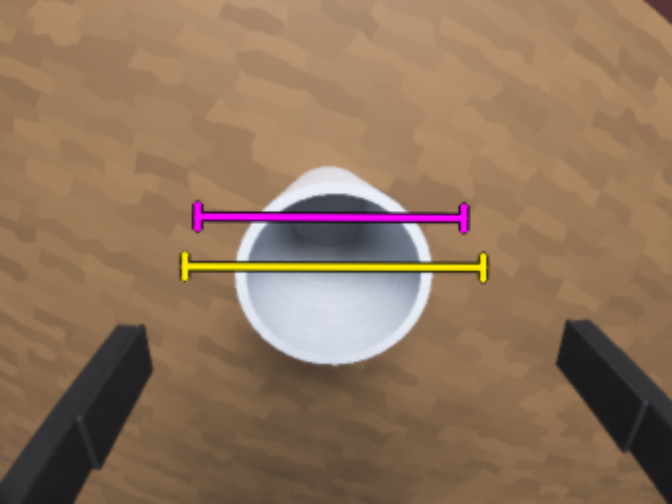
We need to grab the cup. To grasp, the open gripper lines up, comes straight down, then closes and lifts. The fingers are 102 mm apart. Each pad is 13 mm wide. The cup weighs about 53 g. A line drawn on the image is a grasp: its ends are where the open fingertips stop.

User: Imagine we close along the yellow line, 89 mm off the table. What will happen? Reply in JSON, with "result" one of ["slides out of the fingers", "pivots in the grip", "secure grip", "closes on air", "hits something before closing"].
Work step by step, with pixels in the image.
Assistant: Open fingertips: [184, 266] and [483, 267]
Way in: clear.
The fingers overlap it by 5 mm from their tips.
Width at the pads: 63 mm
Once gripped, the pads press on it head-on.
Weight: about 53 g
Center of mass: [330, 236], 4 mm horizontally from the middle of where it's gripped
The pads can hold that.
Answer: {"result": "secure grip"}
